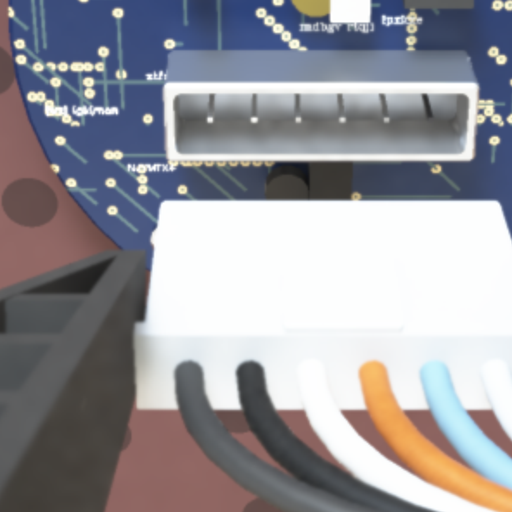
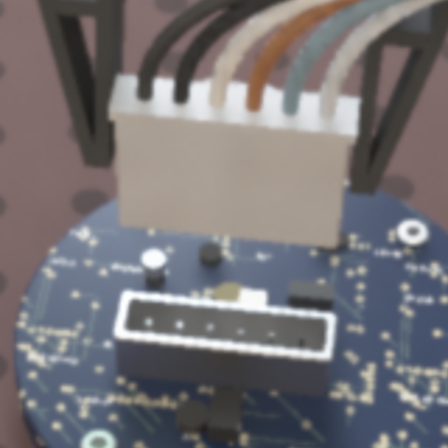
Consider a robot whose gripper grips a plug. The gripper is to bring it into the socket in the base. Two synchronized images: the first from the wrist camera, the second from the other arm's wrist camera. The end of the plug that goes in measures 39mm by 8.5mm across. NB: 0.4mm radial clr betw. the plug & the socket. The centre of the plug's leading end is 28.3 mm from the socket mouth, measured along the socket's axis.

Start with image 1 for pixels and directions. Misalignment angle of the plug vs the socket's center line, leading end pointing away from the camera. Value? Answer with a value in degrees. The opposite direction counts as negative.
0
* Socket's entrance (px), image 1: (320, 124)
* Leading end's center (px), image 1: (329, 231)
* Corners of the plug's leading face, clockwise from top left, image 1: (160, 199), (500, 199), (495, 263), (162, 263)
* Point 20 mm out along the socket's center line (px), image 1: (327, 196)
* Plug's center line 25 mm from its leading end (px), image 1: (340, 360)
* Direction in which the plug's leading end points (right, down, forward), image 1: [0.00, -0.44, 0.90]
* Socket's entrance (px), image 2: (225, 324)
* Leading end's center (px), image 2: (229, 221)
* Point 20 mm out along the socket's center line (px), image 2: (228, 253)
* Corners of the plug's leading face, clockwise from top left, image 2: (125, 193), (340, 215), (337, 249), (118, 226)
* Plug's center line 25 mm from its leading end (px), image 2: (234, 113)
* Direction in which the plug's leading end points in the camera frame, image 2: [-0.02, 0.59, 0.81]
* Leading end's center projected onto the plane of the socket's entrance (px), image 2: (225, 324)
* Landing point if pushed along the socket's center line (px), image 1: (320, 124)
